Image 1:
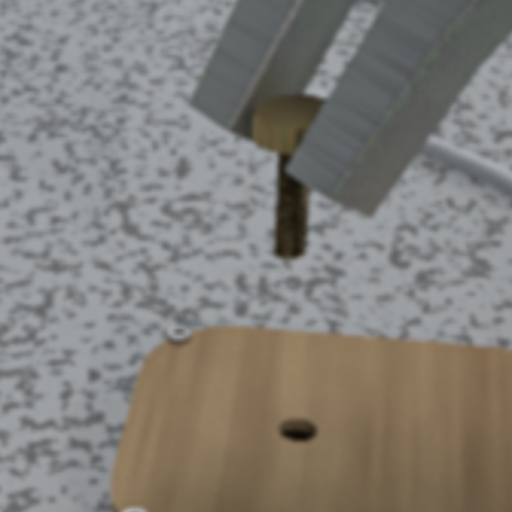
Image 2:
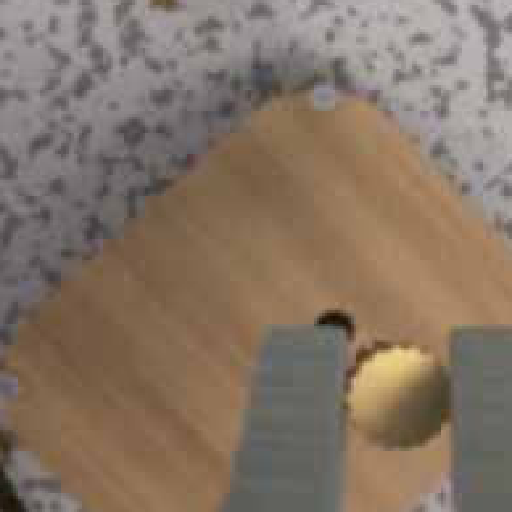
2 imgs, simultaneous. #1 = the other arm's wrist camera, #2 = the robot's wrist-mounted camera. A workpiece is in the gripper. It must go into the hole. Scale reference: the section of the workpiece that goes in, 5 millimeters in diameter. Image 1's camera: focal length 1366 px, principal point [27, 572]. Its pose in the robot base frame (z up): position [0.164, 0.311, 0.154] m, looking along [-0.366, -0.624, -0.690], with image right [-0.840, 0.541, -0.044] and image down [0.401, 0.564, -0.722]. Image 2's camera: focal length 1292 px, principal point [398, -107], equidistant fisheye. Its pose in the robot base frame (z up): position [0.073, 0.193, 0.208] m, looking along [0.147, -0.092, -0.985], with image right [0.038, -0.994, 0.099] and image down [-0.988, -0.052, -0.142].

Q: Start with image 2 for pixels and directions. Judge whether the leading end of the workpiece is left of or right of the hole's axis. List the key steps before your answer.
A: Leading end at [373, 358], hole at [334, 330]
Gap along the axis ≈ 32.2 mm
Pushed straight in, it lands at [356, 313]
Its miss has a component of 22.0 px right
Scale that way ≈ 6.67 px/mm
Offset = 22.0 / 6.67 = 3.3 mm
So: right
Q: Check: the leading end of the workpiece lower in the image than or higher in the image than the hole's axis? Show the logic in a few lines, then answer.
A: Leading end at [373, 358], hole at [334, 330]
Gap along the axis ≈ 32.2 mm
Pushed straight in, it lands at [356, 313]
Its miss has a component of 16.7 px up in the image
Scale that way ≈ 6.48 px/mm
Offset = 16.7 / 6.48 = 2.6 mm
So: higher
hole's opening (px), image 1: [298, 430]
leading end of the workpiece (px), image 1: [289, 253]
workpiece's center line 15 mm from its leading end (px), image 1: [294, 156]
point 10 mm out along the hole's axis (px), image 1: [303, 380]
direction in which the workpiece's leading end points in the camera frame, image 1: [0.08, 0.75, 0.65]
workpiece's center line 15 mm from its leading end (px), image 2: [391, 386]
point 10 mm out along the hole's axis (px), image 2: [337, 343]
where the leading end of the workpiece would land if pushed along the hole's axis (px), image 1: [272, 426]
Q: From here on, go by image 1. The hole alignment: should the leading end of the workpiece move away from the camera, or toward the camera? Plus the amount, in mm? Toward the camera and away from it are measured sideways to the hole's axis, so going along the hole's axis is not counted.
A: 0.4 mm toward
